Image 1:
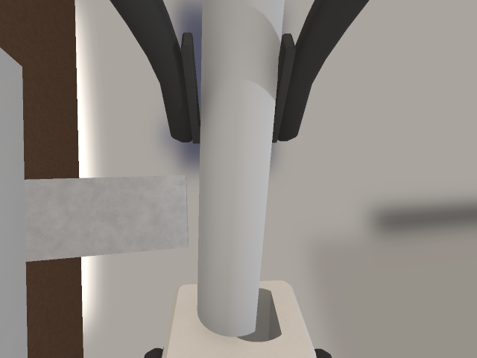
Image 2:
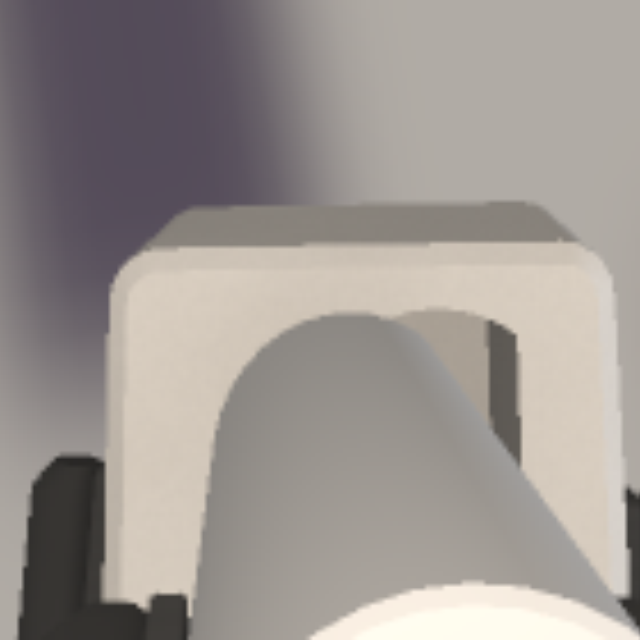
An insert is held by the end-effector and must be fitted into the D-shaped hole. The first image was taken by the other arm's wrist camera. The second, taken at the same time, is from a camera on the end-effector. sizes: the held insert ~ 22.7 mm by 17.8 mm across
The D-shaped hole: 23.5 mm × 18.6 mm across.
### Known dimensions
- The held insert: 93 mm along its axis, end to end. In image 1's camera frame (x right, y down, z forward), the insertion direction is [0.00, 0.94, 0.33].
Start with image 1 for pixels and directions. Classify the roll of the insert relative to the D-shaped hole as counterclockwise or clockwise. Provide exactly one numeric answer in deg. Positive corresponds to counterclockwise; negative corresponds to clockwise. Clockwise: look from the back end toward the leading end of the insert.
-1
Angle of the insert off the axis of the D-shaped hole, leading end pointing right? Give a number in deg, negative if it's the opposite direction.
-3
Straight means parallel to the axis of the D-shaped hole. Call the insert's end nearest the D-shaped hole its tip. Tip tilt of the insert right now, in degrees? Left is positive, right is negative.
+3°
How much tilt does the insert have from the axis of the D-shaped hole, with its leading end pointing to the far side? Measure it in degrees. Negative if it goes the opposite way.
-2
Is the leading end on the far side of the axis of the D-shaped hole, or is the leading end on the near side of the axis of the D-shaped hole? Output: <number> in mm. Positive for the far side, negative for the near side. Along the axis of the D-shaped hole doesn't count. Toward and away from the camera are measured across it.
-0.4
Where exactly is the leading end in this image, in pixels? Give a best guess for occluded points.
(232, 310)
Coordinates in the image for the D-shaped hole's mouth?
(255, 311)
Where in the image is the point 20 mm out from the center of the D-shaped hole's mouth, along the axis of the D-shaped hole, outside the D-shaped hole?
(256, 259)
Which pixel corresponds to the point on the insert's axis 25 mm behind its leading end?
(236, 242)
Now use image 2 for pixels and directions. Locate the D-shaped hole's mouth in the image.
(439, 459)
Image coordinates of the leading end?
(348, 459)
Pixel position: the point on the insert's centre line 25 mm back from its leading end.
(365, 525)
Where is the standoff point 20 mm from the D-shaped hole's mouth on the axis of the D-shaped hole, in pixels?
(451, 521)
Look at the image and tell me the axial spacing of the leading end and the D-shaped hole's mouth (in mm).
0.8
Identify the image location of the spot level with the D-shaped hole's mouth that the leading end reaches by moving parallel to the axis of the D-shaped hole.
(348, 457)
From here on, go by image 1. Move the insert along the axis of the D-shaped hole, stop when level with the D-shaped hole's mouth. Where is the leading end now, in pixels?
(232, 312)
